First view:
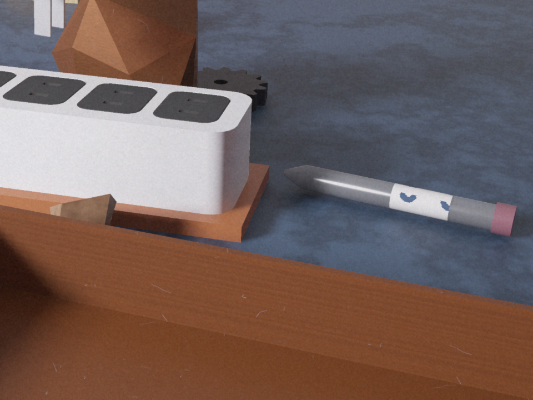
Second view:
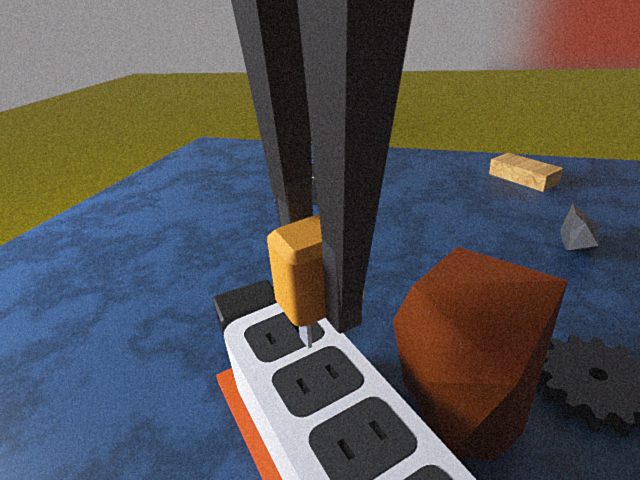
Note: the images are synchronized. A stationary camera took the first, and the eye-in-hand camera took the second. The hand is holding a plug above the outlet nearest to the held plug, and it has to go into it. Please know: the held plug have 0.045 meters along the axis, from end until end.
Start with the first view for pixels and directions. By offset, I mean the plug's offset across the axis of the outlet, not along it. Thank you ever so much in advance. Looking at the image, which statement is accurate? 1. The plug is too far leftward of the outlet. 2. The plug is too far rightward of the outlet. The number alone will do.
2
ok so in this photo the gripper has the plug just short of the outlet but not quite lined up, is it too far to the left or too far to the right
too far to the right
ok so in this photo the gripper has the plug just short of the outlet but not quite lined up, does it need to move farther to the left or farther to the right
farther to the left
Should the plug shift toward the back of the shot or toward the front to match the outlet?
Toward the front
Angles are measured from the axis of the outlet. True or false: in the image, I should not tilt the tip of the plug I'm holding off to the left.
True
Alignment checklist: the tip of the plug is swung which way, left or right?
left
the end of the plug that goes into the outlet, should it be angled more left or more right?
right
